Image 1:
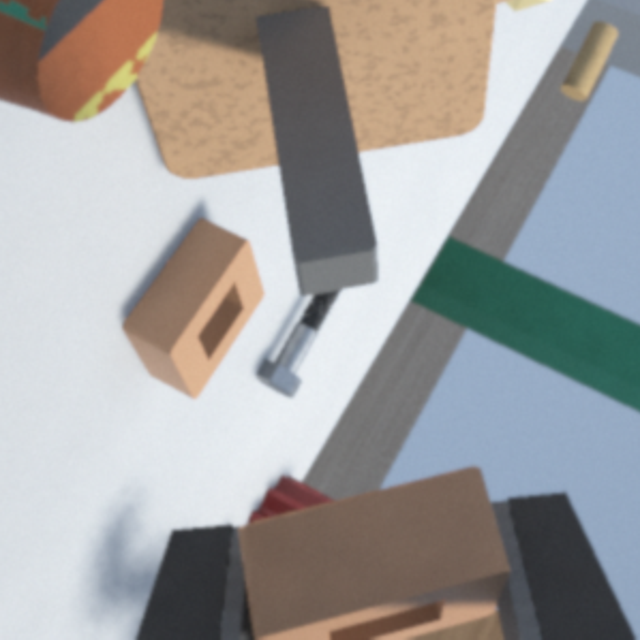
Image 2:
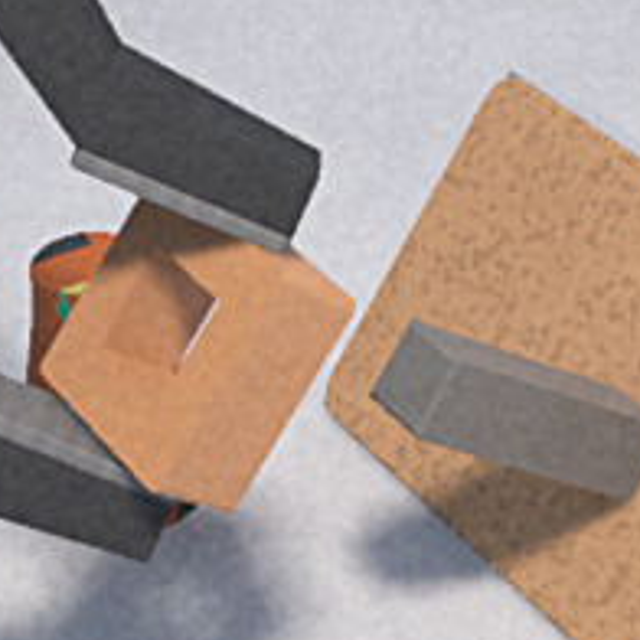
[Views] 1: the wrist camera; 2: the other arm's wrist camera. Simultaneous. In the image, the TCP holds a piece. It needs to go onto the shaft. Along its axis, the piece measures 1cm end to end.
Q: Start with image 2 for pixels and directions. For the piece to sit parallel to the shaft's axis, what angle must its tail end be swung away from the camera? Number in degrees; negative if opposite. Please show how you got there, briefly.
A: If it were straight, the piece would be seen about 50° from end-on
It's seen about 48° from end-on
Its tail end leans 50 - 48 = 2° closer to the camera, so its leading end points farther from the camera
Answer: +2
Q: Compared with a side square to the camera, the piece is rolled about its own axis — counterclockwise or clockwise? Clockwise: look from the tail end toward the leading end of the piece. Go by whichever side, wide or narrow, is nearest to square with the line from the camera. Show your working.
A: Across its leading end, its midline runs from (170, 454) to (294, 247)
Square to the camera, that would run from (189, 467) to (274, 236)
So it's rolled about 16° clockwise
Answer: Clockwise
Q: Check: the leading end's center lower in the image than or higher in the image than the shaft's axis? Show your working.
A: Leading end at (232, 351), shaft at (411, 377)
Gap along the axis ≈ 26.5 mm
Pushed straight on, it lands at (423, 409)
Its miss has a component of 27.2 px down in the image
Scale that way ≈ 9.76 px/mm
Offset = 27.2 / 9.76 = 2.8 mm
Answer: Lower
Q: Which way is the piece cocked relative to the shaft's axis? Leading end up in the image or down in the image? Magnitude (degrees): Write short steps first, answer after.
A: Leading end at (232, 351)
10 mm back along its center line: (155, 323)
If it were straight, that would be at (151, 327)
The difference has a component of 4.8 px up in the image
At about 10.97 px/mm, that's 4.8 / 10.97 = 0.4 mm
Its tail end leans asin(0.4 / 10) = 2° that way, so its leading end points down in the image
Answer: 2° down
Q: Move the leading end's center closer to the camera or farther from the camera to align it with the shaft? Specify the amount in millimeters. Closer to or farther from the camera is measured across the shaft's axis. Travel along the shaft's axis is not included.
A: 3.1 mm farther
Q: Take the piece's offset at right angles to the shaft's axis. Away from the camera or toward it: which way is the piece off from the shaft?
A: toward
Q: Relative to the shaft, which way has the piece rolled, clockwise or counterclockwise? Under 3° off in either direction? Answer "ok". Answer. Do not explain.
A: ok
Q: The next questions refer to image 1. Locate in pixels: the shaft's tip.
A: (338, 273)
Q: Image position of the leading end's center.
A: (364, 524)
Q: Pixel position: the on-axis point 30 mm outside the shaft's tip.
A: (386, 546)
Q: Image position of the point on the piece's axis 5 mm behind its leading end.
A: (375, 574)
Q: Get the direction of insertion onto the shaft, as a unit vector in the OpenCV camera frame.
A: [-0.20, -0.81, 0.55]
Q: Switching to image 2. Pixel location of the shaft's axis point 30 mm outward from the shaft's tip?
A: (193, 309)
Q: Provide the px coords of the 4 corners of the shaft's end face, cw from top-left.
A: (408, 324), (453, 362), (413, 431), (370, 392)
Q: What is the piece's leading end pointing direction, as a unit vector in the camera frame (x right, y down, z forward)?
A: [0.66, 0.27, 0.70]
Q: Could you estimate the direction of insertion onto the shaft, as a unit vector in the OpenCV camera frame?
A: [0.69, 0.23, 0.68]
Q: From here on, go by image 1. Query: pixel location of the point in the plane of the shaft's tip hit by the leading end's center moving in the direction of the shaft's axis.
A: (325, 291)
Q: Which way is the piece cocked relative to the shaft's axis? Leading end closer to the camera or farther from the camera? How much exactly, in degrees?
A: 1° closer
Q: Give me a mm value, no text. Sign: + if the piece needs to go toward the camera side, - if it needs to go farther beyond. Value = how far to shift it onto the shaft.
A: 3.7
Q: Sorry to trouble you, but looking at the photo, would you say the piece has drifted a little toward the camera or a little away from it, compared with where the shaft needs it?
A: away
